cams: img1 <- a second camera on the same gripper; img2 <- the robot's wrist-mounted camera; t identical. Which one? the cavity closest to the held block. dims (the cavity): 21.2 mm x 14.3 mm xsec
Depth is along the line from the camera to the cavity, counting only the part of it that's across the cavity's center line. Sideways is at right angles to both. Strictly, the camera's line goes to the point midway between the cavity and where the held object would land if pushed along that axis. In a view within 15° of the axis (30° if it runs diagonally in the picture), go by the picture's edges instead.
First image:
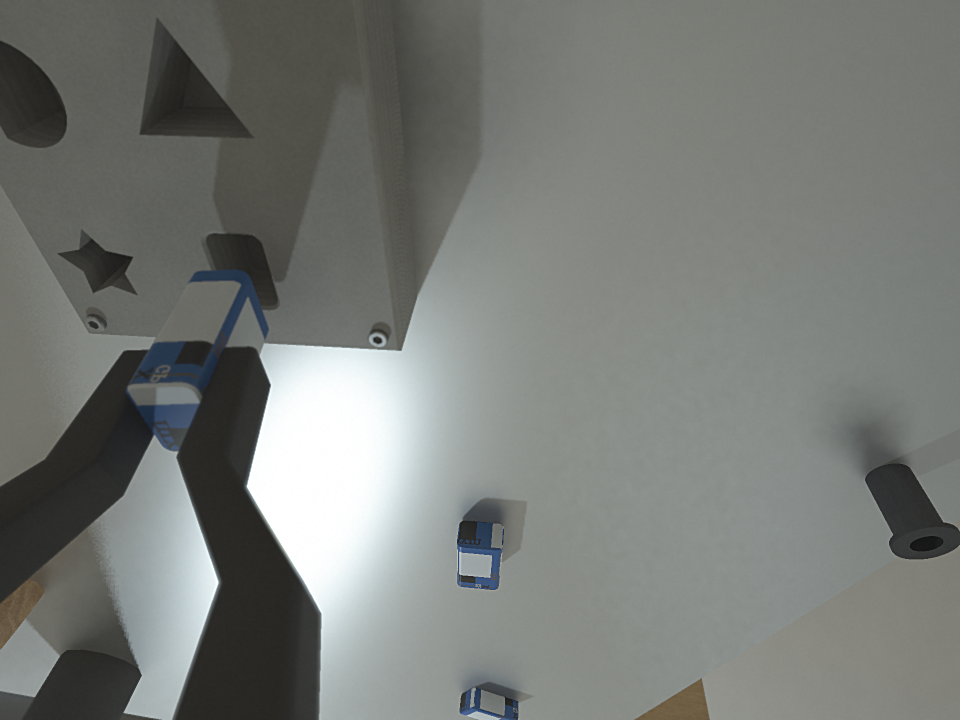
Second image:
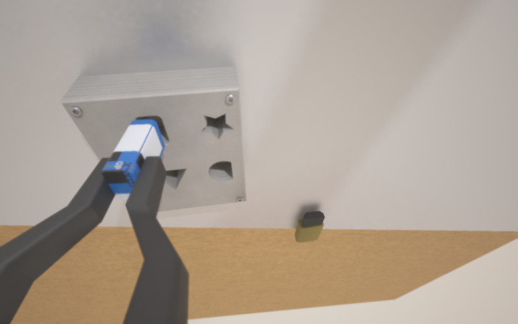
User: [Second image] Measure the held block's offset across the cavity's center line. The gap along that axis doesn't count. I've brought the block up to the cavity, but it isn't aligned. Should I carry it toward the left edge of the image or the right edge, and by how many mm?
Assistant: The right edge, 1.5 mm

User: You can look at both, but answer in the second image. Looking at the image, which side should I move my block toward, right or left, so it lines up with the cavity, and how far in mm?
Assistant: Right, 1.5 mm

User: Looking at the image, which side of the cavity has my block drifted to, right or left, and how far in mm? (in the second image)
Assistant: Left, 1.5 mm

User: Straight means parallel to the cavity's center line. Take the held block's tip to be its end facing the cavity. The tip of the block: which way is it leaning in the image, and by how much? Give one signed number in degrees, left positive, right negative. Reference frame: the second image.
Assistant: -7°

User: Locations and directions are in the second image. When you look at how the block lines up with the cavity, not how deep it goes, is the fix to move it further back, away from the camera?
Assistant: Yes

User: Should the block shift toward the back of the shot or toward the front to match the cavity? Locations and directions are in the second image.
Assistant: Toward the back

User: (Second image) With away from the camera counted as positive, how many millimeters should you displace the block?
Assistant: 3.8 mm
